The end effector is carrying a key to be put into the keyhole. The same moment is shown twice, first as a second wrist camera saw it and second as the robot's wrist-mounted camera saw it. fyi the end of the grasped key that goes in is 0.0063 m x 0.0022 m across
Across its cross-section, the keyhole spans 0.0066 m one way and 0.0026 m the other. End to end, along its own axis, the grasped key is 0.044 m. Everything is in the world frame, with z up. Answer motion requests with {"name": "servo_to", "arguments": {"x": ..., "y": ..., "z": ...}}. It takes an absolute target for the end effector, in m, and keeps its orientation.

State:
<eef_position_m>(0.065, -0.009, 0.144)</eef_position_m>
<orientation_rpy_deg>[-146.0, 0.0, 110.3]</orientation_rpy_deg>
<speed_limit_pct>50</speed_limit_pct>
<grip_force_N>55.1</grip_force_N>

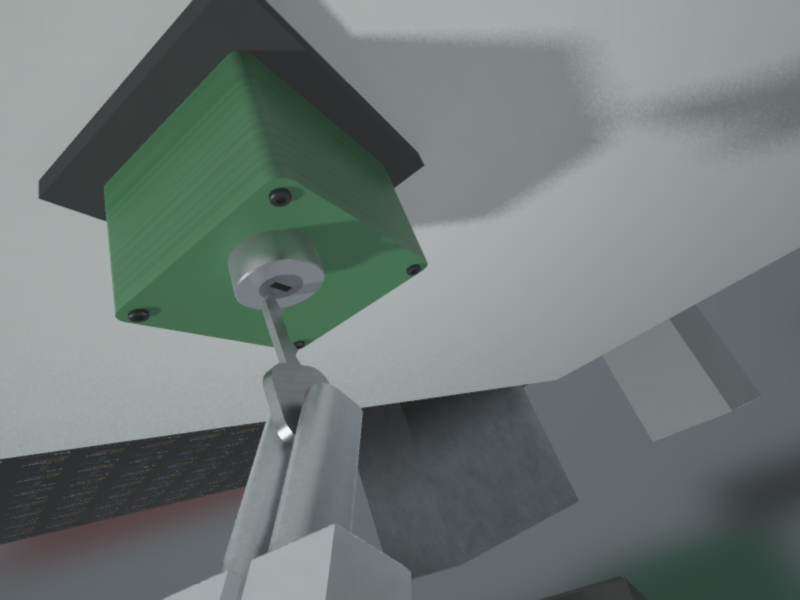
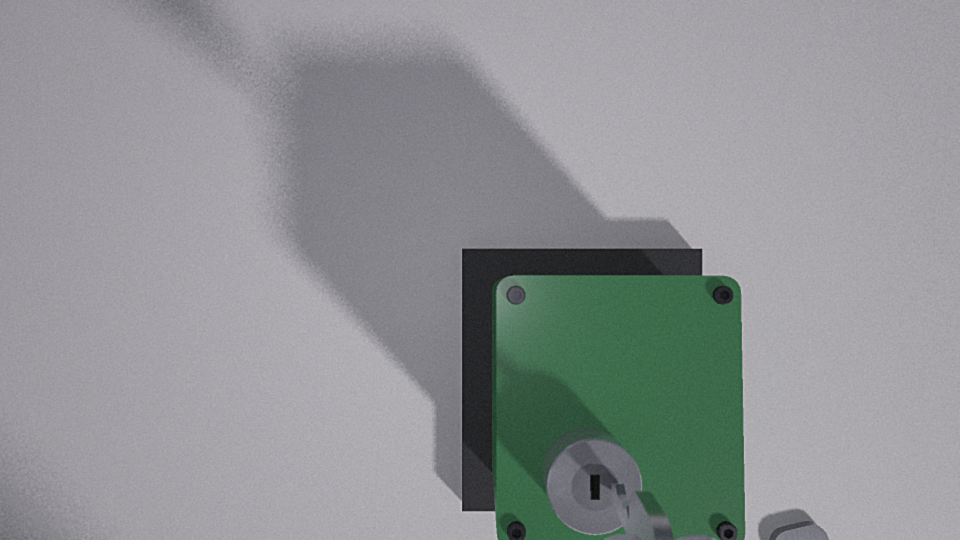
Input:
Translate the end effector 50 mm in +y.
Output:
{"name": "servo_to", "arguments": {"x": 0.065, "y": 0.041, "z": 0.144}}

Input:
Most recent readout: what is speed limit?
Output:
50%

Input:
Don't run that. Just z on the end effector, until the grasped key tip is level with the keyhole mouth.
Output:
{"name": "servo_to", "arguments": {"x": 0.065, "y": -0.009, "z": 0.144}}
